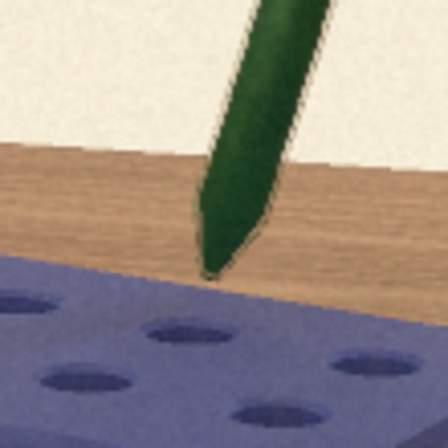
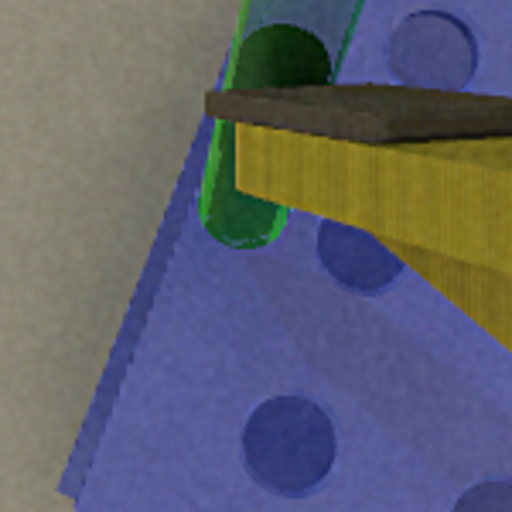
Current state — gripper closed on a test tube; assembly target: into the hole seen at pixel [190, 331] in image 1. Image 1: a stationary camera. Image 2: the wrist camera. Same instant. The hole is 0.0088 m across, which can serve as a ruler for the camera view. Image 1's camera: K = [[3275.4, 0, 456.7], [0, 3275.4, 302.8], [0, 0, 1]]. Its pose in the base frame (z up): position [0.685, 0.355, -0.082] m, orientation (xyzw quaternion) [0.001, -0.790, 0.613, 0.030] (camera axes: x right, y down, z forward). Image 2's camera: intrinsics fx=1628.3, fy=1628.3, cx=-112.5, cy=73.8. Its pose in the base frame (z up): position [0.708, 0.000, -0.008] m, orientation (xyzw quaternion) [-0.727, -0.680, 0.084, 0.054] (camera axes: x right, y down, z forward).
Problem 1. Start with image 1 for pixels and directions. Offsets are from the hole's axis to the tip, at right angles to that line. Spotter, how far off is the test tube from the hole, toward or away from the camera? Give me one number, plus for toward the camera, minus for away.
-12.6 mm

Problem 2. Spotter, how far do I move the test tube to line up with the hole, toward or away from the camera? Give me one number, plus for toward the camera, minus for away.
+12.6 mm

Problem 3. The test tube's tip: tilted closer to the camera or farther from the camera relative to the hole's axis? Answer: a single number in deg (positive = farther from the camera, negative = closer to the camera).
-1

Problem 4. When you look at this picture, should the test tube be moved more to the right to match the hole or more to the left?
left
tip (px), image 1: (208, 278)
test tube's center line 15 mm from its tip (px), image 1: (251, 141)
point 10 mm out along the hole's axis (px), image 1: (192, 233)
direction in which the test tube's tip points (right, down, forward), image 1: [-0.31, 0.93, 0.20]
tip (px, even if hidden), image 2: (235, 235)
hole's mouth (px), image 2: (364, 243)
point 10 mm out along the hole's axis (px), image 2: (391, 232)
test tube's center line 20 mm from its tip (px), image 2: (258, 152)
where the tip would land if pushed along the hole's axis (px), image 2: (231, 238)
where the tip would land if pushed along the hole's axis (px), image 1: (208, 300)

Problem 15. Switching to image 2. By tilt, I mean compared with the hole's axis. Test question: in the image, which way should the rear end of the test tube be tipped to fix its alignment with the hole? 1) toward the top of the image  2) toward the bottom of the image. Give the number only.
2

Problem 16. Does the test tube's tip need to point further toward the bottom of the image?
No
